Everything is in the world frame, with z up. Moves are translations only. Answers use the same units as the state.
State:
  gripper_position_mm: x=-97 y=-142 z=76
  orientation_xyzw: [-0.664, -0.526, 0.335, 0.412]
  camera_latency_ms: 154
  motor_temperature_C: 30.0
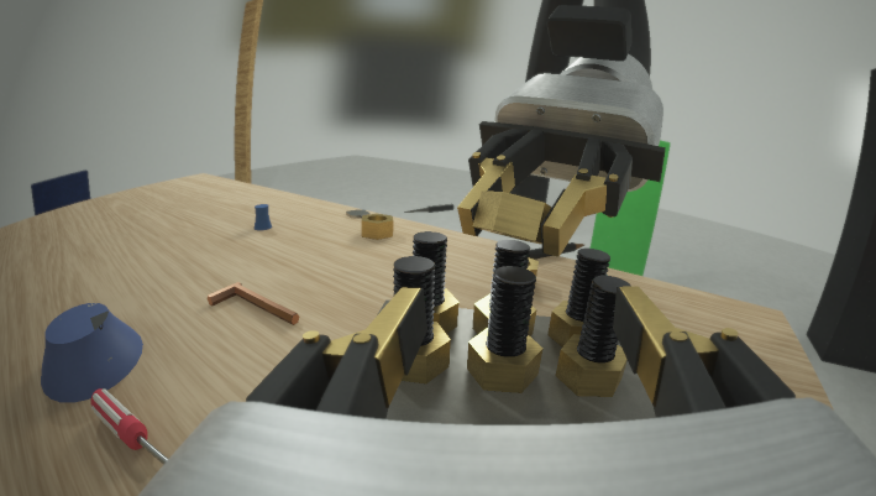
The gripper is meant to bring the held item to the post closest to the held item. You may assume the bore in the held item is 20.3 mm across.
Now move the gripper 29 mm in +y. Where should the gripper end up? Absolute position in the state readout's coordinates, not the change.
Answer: x=-97 y=-113 z=76
